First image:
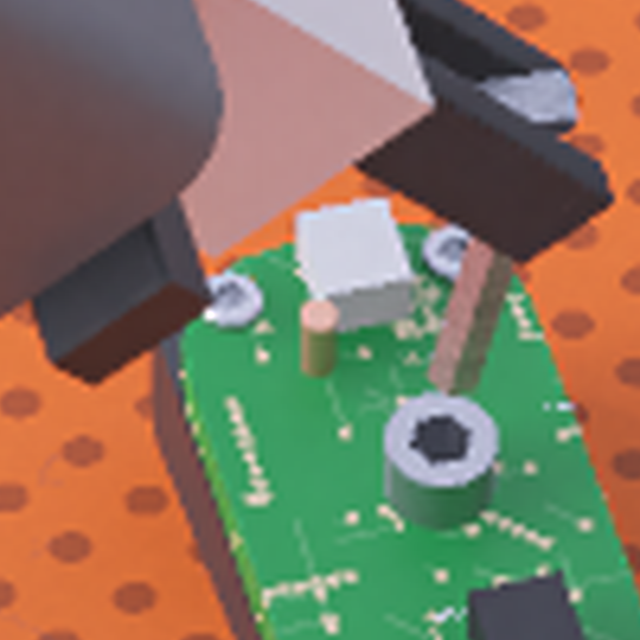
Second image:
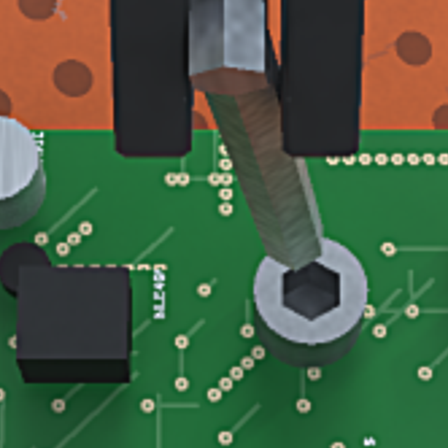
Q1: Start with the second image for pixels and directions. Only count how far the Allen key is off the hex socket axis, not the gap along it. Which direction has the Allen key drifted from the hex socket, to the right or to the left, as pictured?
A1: It has drifted to the left.
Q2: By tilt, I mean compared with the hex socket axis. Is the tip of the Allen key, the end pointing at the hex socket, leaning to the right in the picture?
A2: Yes
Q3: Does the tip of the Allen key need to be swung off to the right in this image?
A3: No.
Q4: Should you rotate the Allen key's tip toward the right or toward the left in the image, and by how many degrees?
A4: Toward the left, 6.1°
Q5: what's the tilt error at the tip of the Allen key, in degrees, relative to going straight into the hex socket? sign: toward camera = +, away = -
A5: -6.2°
